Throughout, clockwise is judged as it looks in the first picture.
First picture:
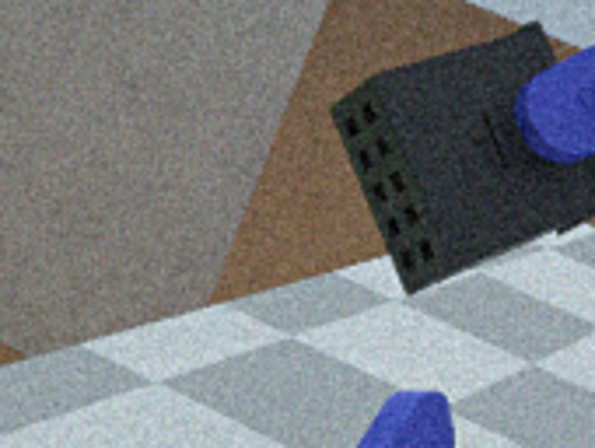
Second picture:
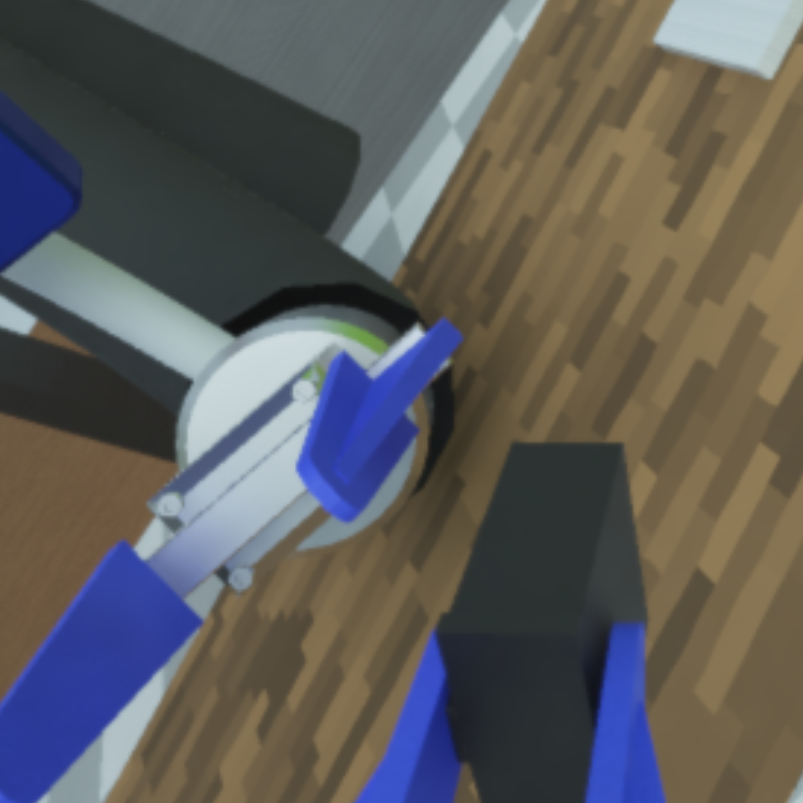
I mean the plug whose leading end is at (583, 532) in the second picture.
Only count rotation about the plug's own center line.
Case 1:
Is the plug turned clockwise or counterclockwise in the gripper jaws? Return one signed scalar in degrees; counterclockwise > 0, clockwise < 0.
-4

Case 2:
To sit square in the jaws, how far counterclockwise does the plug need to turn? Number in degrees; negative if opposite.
4
